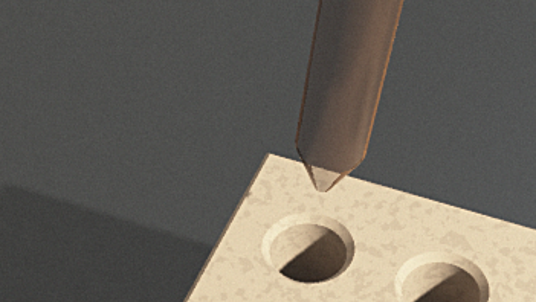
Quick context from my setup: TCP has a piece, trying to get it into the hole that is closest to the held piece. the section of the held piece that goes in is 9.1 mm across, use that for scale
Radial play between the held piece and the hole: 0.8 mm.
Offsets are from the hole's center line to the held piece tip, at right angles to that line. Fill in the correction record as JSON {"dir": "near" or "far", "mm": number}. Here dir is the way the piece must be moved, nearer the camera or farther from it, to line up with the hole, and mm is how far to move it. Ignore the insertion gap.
{"dir": "near", "mm": 2}
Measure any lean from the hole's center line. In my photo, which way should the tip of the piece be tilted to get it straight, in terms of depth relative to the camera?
Toward the camera
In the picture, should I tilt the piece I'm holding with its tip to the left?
No
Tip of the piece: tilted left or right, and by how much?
Left by 6°
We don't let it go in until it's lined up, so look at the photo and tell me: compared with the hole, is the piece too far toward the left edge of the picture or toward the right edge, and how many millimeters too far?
Toward the right edge, 2 mm
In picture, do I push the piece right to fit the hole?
No
